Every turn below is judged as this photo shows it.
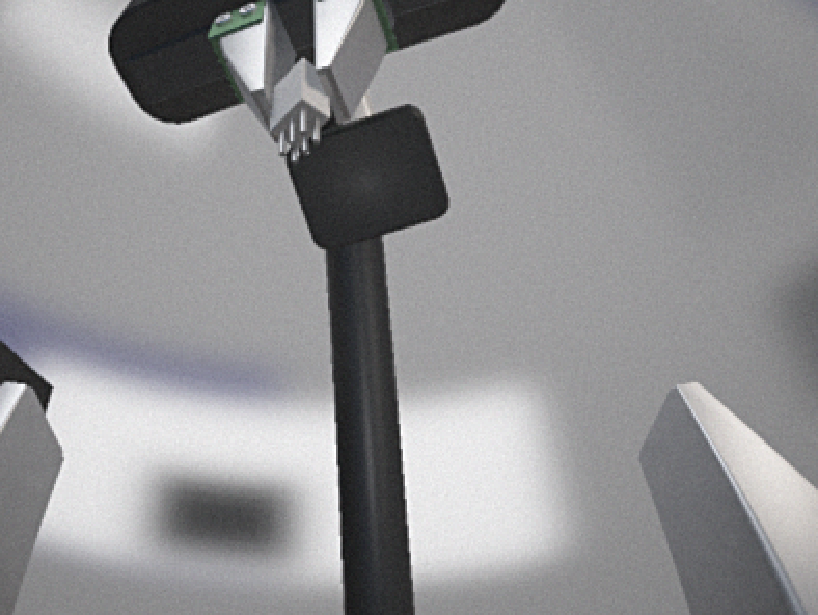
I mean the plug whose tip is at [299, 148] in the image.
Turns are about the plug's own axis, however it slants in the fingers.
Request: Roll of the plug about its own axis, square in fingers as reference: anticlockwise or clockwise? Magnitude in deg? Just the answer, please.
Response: anticlockwise, 29 degrees
